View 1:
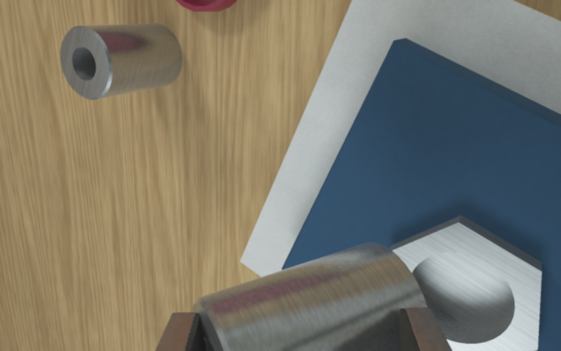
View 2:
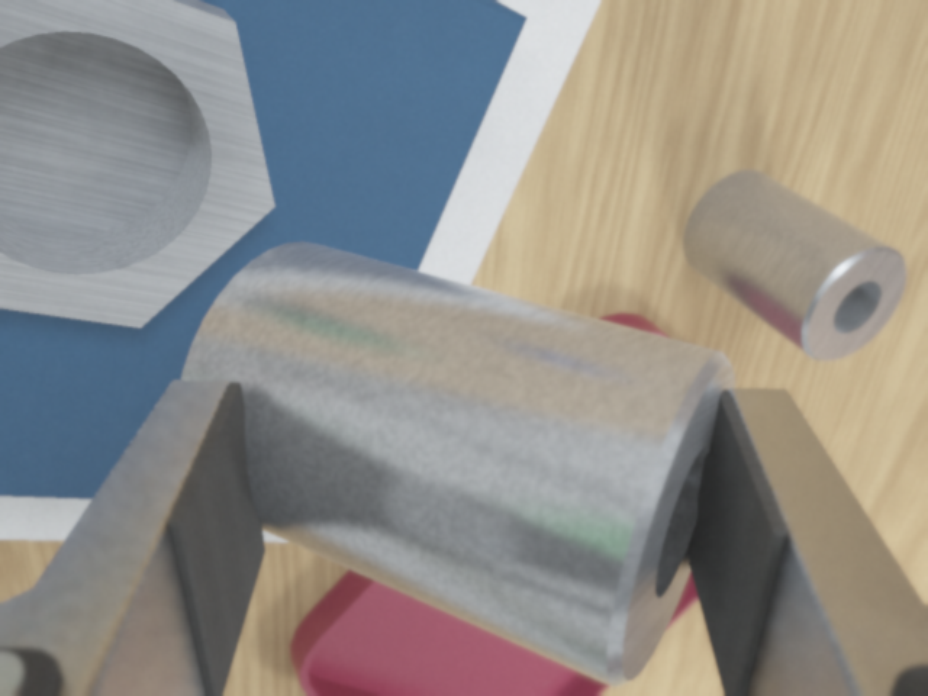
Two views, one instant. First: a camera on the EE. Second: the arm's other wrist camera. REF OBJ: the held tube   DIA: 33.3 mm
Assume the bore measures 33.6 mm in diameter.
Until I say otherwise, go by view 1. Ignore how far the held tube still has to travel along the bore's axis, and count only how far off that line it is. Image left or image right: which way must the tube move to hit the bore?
Image right
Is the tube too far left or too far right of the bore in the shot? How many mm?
Left, 18.2 mm
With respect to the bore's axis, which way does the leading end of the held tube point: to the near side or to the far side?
Near side
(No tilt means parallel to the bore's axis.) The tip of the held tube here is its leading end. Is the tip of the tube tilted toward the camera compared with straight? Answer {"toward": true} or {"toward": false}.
{"toward": true}
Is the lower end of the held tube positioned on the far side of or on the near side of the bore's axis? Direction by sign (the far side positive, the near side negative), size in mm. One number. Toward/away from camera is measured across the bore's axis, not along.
-11.6
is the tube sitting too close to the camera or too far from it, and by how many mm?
too close to the camera, 11.6 mm
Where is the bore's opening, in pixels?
(458,299)
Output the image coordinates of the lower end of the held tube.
(386,301)
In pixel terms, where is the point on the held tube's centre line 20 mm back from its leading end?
(323,326)
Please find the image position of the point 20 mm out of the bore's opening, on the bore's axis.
(448,333)
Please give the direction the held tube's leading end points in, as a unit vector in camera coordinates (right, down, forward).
[0.89, -0.21, 0.42]
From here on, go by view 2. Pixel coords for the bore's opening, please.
(83,161)
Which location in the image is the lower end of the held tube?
(280,379)
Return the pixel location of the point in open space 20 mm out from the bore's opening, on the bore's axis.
(104,226)
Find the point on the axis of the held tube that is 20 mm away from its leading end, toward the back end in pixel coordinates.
(423,429)
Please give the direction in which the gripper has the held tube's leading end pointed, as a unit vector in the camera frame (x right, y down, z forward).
[-0.87, -0.26, 0.42]
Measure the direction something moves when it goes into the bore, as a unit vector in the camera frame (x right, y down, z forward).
[-0.43, -0.53, 0.73]
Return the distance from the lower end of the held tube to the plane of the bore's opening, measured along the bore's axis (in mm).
35.8
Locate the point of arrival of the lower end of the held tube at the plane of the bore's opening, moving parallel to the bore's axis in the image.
(212,245)
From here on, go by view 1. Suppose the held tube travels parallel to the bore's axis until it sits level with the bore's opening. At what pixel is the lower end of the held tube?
(416,247)
